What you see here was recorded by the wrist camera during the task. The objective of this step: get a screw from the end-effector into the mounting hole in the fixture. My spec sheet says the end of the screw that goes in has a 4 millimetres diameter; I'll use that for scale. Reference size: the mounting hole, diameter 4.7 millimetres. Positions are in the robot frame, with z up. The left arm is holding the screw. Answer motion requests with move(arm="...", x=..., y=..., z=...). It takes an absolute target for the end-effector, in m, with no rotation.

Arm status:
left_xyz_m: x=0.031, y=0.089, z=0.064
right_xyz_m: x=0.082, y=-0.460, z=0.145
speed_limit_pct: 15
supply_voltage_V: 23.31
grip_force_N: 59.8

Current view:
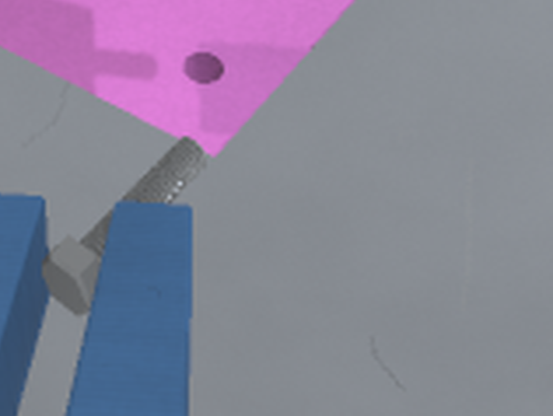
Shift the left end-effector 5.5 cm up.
move(arm="left", x=0.031, y=0.089, z=0.119)

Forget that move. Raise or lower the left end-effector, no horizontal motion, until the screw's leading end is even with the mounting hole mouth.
move(arm="left", x=0.031, y=0.089, z=0.053)
